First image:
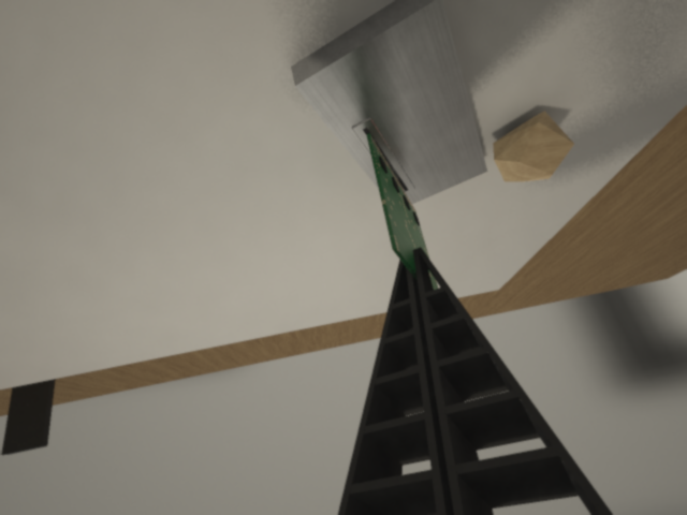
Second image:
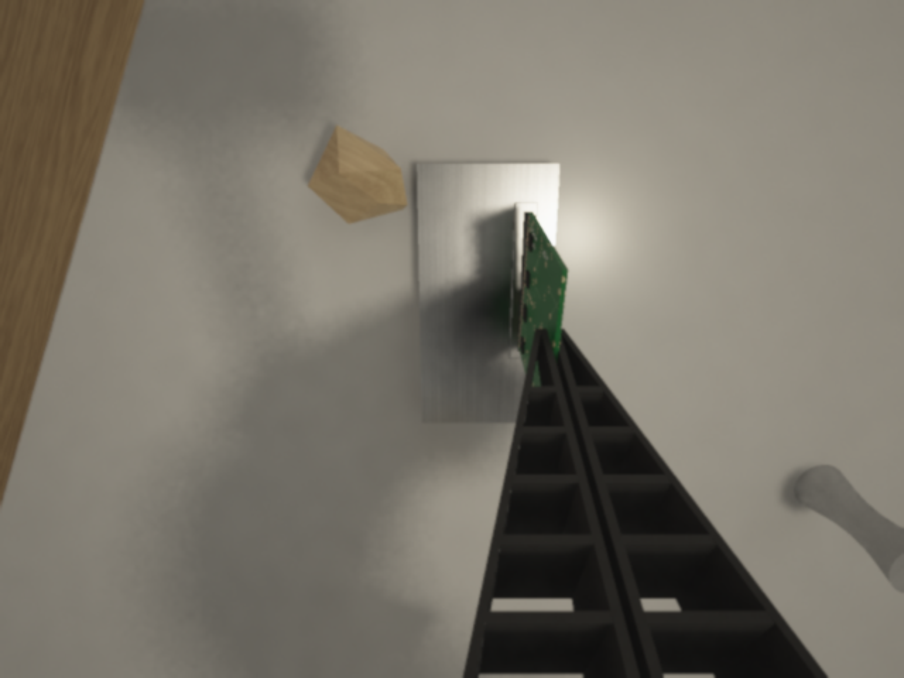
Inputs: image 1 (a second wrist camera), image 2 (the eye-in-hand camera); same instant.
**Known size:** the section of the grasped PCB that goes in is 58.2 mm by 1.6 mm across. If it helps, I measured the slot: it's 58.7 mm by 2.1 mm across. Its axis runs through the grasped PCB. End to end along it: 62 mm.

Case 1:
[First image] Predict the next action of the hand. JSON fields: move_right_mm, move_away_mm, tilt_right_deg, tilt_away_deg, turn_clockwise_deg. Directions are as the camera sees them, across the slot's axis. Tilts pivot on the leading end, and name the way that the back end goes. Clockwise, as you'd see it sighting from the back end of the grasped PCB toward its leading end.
{"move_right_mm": -0.4, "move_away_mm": -1.5, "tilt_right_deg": 2, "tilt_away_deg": 11, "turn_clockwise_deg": 0}
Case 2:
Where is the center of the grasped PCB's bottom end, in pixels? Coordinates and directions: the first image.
(393,176)
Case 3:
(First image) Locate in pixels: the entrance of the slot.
(388,163)
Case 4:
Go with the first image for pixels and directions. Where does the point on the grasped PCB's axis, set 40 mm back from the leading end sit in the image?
(410,241)
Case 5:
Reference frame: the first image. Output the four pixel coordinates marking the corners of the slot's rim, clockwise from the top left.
(362,130), (367,127), (408,189), (405,191)
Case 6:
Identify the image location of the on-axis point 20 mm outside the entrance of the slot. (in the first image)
(399,197)
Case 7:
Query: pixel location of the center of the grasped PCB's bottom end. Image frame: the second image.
(525,283)
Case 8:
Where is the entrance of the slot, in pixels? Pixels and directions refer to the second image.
(522,284)
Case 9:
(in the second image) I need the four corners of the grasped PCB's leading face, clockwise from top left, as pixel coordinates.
(528,213), (532,213), (522,345), (518,345)
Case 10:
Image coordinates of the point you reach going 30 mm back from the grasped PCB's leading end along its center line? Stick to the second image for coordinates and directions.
(537,316)
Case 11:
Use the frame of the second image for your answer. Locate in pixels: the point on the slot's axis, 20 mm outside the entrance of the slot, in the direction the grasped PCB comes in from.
(530,294)
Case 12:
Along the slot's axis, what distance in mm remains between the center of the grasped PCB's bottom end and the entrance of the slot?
6.9 mm
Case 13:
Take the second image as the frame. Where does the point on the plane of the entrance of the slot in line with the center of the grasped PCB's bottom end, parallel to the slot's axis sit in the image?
(522,280)
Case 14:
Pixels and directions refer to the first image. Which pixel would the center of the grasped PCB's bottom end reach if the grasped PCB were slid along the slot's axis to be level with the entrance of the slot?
(390,165)
